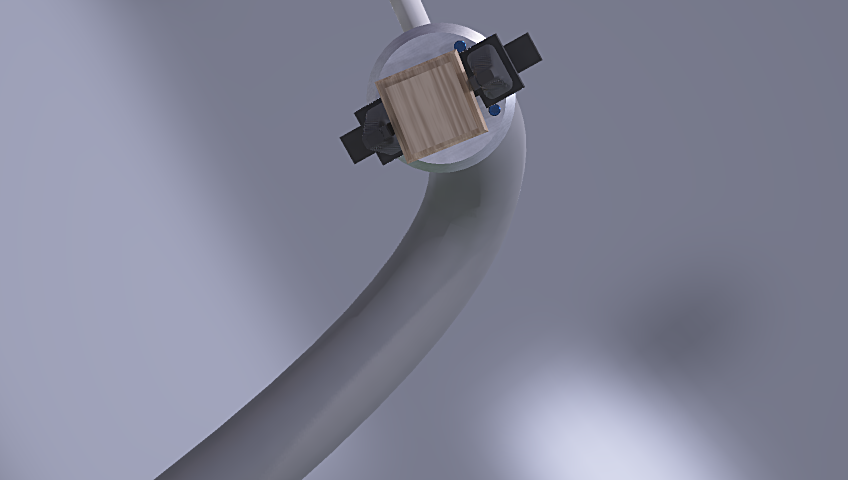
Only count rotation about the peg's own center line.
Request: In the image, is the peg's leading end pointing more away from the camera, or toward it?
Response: toward
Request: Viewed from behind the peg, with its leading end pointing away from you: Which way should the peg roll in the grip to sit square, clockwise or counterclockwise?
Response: clockwise
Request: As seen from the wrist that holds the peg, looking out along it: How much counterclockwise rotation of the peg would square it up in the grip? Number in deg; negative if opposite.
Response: -7
